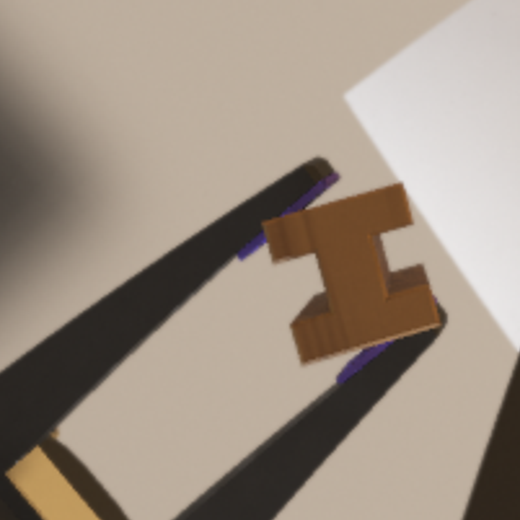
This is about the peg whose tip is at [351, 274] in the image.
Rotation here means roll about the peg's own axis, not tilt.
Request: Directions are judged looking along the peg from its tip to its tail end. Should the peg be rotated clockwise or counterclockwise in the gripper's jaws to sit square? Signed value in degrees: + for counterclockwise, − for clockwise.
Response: 24
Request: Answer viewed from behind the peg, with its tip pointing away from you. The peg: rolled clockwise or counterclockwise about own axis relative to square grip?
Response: Counterclockwise
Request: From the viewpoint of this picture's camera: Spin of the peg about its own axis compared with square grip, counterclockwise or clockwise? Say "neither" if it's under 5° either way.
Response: Clockwise
